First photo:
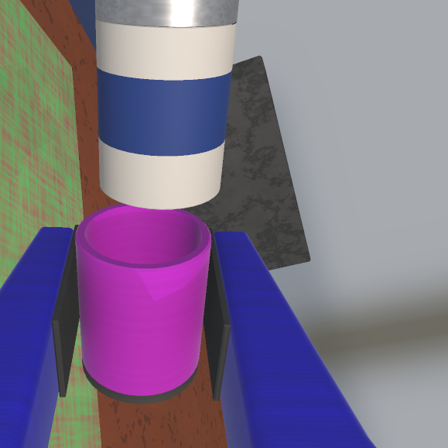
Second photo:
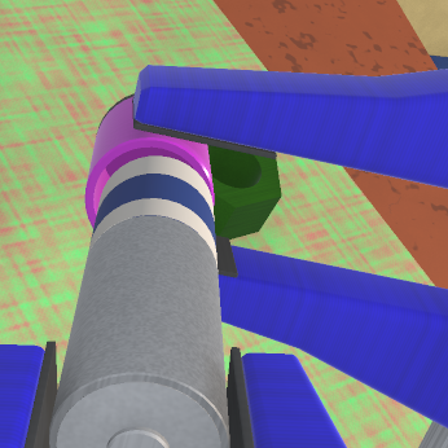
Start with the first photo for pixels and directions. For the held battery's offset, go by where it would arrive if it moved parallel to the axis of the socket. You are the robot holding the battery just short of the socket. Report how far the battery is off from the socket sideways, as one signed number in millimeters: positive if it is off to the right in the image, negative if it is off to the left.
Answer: +2.6 mm
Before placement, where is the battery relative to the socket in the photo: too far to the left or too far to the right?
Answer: It's too far to the right.
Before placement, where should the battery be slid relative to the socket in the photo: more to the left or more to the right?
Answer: It should be slid more to the left.
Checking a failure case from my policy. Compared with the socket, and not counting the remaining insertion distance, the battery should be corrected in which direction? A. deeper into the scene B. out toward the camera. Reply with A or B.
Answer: A
